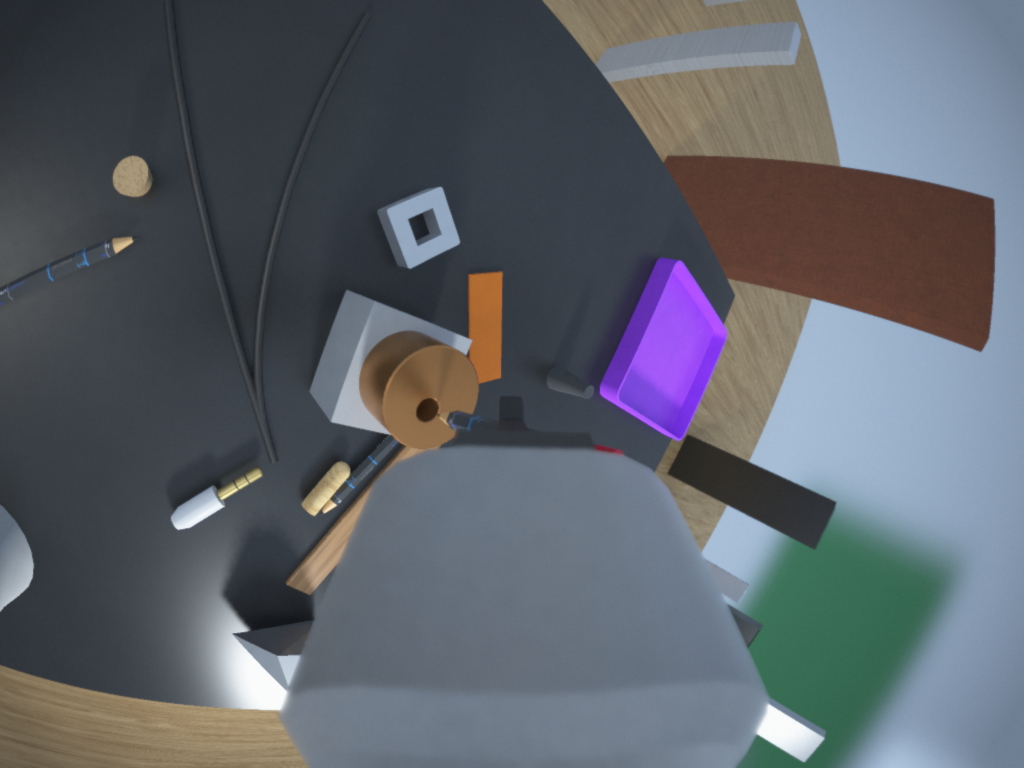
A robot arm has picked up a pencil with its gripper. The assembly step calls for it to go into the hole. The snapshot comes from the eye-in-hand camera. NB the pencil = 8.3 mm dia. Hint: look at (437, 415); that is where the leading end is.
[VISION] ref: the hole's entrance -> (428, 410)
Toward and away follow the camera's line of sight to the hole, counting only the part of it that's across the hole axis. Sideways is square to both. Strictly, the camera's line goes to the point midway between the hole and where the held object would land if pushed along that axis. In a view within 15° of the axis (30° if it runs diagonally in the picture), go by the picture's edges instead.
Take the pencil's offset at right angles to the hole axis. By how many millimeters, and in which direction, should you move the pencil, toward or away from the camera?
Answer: 4 mm toward the camera
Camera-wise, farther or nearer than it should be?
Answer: Farther
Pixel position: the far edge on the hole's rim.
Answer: (436, 416)
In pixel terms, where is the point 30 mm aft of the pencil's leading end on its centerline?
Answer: (478, 426)
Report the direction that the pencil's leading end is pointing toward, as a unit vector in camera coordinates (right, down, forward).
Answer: [-0.66, -0.10, 0.74]
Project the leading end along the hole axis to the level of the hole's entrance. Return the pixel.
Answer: (435, 413)
